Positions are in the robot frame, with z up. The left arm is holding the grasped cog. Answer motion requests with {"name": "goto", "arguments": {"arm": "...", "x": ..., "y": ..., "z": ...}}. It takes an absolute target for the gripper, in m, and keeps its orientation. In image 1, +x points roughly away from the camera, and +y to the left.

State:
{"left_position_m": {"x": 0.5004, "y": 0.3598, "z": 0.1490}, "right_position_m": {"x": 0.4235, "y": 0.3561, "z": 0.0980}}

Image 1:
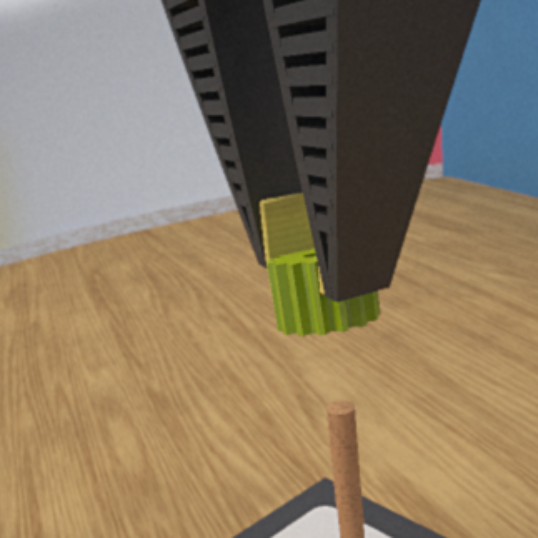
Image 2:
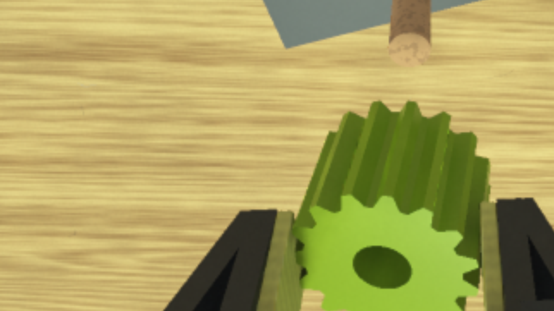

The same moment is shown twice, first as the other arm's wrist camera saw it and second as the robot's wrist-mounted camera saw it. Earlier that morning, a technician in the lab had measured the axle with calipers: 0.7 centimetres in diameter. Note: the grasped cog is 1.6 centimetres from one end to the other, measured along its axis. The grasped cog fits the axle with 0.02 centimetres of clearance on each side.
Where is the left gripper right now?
{"x": 0.5004, "y": 0.3598, "z": 0.1490}
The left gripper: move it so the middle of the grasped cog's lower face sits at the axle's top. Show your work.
Now at {"x": 0.5004, "y": 0.3598, "z": 0.1490}
Move by {"x": 0.0009, "y": -0.0009, "z": -0.0231}
x: 0.5004 + 0.0009 = 0.5013
y: 0.3598 - 0.0009 = 0.3589
z: 0.1490 - 0.0231 = 0.1259
Final answer: {"name": "goto", "arguments": {"arm": "left", "x": 0.5013, "y": 0.3589, "z": 0.1259}}
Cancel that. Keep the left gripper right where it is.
{"name": "goto", "arguments": {"arm": "left", "x": 0.5004, "y": 0.3598, "z": 0.1490}}
